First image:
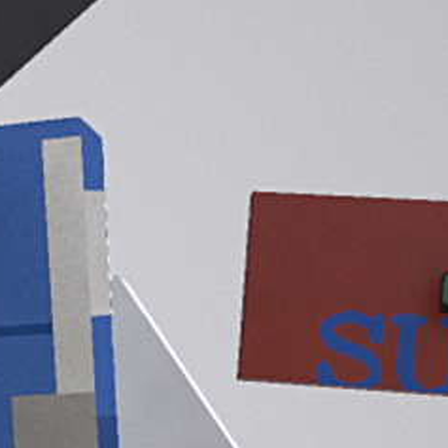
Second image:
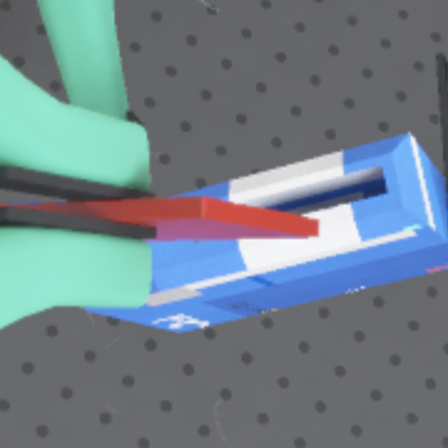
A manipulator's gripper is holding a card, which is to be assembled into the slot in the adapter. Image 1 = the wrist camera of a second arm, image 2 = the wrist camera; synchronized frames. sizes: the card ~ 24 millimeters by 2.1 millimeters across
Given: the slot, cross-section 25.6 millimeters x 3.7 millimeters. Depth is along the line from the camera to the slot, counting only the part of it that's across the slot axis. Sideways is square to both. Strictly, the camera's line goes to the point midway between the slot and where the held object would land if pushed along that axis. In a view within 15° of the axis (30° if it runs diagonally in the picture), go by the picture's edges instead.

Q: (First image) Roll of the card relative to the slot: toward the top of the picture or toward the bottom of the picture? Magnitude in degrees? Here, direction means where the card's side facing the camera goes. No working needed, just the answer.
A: up, 14°

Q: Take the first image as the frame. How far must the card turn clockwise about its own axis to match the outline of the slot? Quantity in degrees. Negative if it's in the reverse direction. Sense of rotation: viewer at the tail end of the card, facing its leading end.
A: -14

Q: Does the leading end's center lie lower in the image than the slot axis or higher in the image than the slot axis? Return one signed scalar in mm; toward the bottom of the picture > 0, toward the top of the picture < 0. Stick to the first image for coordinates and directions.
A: 4.9

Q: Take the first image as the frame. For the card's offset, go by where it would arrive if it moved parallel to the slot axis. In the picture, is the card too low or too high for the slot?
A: It's too low in the picture.

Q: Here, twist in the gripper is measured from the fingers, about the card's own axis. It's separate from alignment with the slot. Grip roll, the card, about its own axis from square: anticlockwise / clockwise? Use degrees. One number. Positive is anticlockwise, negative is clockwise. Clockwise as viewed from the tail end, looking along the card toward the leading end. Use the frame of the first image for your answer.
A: -2

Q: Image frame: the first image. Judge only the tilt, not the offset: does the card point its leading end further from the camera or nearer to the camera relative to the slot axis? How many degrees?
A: nearer, 2°

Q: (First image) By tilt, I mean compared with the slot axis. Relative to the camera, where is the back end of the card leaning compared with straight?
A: Away from the camera

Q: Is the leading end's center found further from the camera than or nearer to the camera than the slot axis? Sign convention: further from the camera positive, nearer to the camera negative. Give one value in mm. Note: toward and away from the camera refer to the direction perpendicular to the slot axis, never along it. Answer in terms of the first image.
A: 4.5
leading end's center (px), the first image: x=244, y=285
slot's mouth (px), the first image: x=108, y=257
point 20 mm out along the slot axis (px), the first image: x=275, y=243
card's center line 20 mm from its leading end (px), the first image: x=410, y=296
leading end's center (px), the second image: x=222, y=230
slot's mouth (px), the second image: x=286, y=204
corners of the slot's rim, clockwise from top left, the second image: x=188, y=215, x=381, y=164, x=388, y=193, x=194, y=243
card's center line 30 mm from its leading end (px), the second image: x=99, y=212
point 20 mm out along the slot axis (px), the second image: x=245, y=177
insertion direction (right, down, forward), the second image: [0.32, 0.07, 0.94]
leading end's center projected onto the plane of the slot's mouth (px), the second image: x=257, y=248
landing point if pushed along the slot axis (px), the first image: x=111, y=296

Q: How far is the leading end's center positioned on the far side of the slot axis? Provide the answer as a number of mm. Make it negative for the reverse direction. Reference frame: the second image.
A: 0.3
